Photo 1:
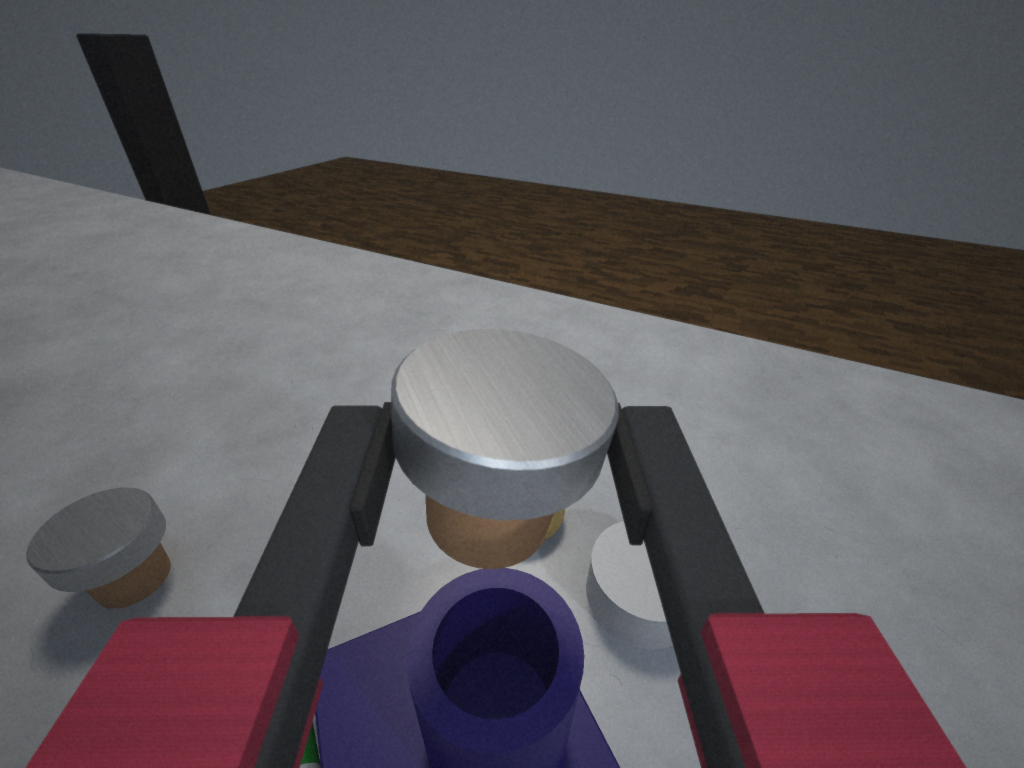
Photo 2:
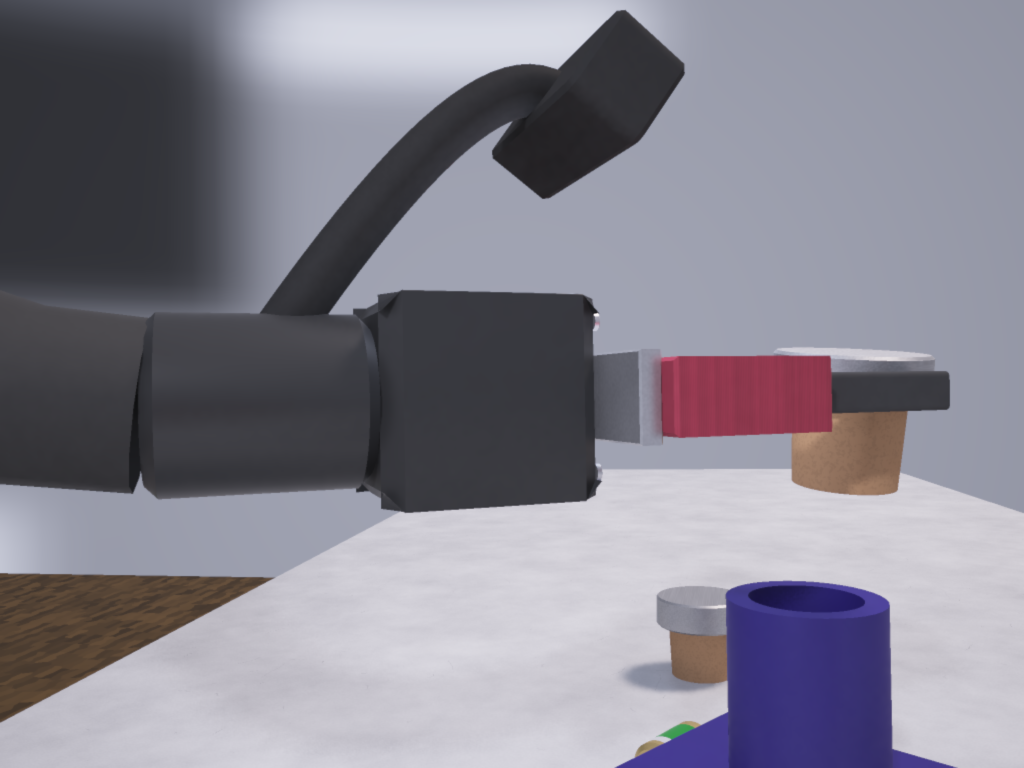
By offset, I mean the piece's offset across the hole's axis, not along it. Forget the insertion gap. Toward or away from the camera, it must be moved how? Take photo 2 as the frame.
Toward the camera
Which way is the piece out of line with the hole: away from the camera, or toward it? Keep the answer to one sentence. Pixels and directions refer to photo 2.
It is out of line away from the camera.
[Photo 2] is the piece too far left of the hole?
no
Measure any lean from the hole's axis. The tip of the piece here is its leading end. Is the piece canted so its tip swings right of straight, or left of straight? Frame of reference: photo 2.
Left
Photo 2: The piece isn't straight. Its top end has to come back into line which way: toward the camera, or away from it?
away
